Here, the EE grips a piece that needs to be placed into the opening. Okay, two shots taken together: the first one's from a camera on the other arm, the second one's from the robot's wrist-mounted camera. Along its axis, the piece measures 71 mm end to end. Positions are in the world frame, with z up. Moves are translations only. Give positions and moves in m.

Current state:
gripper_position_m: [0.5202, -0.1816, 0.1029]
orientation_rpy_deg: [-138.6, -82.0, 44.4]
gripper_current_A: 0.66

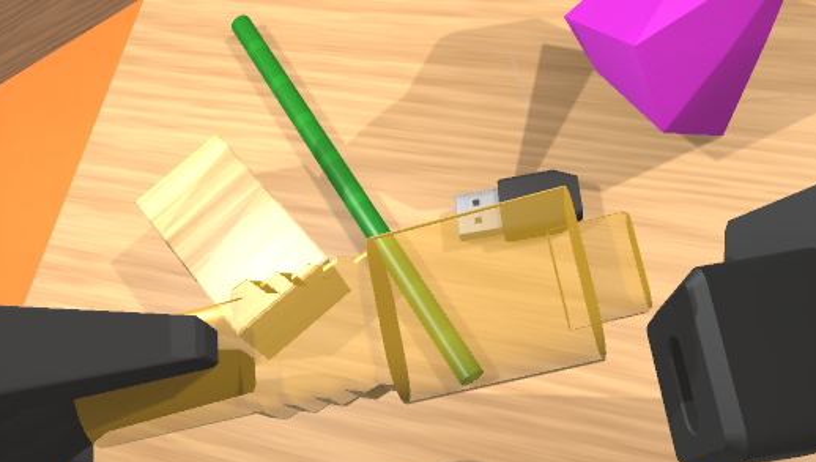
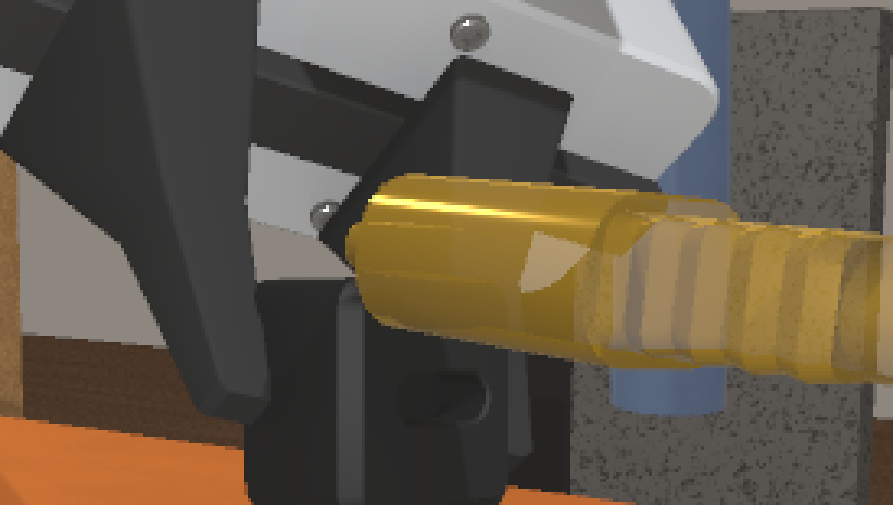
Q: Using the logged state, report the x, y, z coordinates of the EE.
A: [0.5202, -0.1816, 0.1029]
